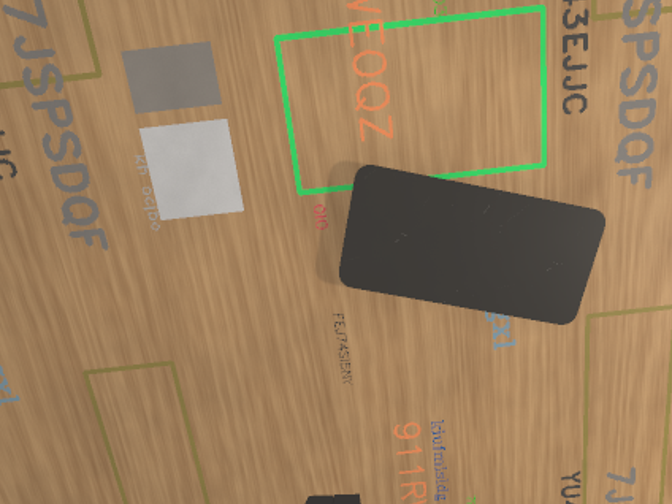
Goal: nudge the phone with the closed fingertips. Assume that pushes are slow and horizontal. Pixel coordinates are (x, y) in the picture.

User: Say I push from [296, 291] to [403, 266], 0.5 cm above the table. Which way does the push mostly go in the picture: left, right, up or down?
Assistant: right

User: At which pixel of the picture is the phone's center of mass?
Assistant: [469, 247]

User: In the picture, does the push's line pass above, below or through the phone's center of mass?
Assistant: Through it

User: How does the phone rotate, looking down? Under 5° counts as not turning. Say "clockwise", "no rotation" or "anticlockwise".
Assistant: no rotation
